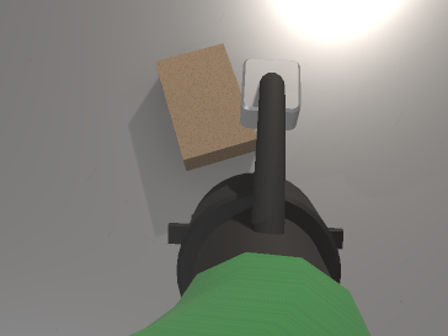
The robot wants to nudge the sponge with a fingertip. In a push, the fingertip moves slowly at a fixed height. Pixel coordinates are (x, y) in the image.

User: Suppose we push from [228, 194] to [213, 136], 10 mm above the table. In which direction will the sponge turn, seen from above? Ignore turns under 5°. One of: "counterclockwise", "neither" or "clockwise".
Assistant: neither

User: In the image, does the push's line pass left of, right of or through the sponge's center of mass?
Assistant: Through it

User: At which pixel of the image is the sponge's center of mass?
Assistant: [205, 105]

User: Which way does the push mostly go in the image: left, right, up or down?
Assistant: up
